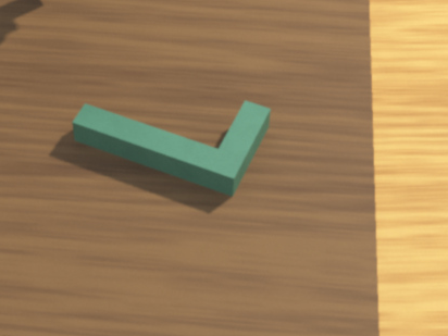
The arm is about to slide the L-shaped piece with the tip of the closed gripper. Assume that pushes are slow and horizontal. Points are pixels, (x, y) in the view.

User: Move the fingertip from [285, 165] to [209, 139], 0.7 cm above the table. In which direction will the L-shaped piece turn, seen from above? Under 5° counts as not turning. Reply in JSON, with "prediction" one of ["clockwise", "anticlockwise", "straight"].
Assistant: {"prediction": "anticlockwise"}
